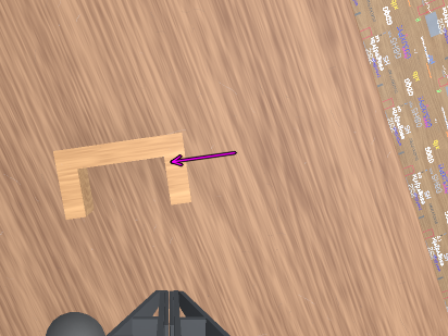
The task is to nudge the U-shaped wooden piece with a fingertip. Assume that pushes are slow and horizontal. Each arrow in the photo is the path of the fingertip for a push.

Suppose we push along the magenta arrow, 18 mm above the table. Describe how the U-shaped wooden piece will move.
It slides along with almost no turn.

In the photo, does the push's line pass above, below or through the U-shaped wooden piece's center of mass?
Through it

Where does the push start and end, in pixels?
From (235, 152) to (172, 161)
